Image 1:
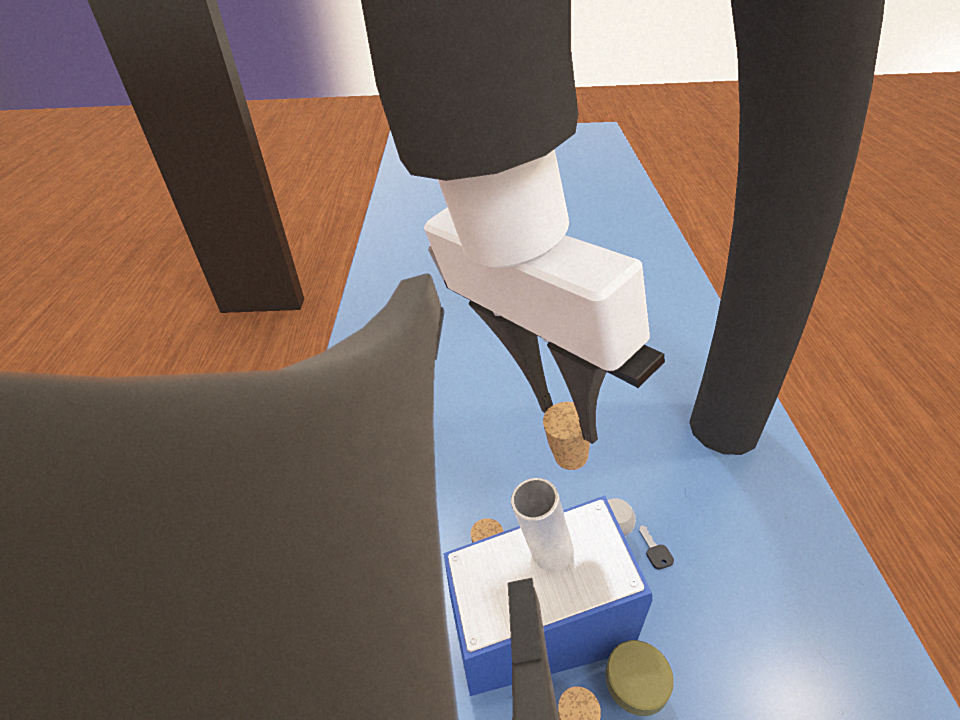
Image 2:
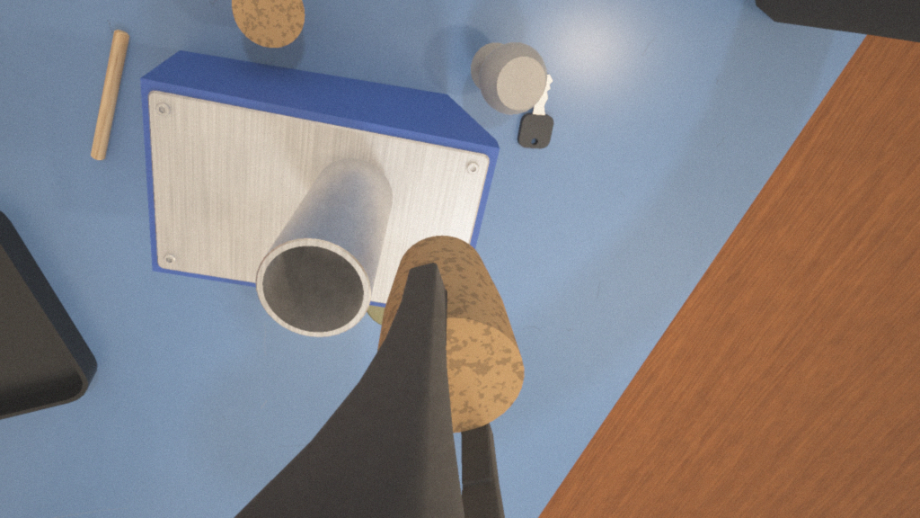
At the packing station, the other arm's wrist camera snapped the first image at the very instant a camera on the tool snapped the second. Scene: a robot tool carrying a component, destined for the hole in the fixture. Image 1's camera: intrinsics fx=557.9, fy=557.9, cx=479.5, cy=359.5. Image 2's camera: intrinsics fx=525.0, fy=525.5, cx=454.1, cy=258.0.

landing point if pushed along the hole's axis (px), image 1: [573, 462]
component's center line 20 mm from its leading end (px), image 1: [568, 436]
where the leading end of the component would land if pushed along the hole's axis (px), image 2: [441, 260]
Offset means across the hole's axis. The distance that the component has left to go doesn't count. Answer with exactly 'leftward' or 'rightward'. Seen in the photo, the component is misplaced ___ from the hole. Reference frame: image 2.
rightward
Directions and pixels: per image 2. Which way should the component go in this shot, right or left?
It should go left.
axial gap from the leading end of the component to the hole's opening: 0.0072 m
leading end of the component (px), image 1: [571, 455]
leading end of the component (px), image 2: [441, 273]
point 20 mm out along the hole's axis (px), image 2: [293, 337]
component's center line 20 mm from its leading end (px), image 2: [445, 324]
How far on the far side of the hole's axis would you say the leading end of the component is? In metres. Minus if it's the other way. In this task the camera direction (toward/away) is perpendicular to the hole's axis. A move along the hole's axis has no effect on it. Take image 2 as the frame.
-0.0165
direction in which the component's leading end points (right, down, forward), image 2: [-0.06, -0.49, 0.87]
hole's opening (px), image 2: [313, 290]
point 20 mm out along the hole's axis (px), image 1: [528, 480]
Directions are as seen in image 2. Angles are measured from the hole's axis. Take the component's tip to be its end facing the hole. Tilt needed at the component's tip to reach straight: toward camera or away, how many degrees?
Away, 2°
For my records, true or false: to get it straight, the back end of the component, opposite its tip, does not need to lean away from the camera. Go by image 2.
True
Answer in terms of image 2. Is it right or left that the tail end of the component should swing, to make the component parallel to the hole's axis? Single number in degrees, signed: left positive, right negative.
3
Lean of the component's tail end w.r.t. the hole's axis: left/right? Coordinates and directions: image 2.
right
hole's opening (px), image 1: [534, 498]
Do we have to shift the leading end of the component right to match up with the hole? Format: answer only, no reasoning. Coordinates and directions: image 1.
no
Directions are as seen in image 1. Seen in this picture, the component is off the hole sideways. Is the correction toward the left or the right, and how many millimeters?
Toward the left, 28.8 mm
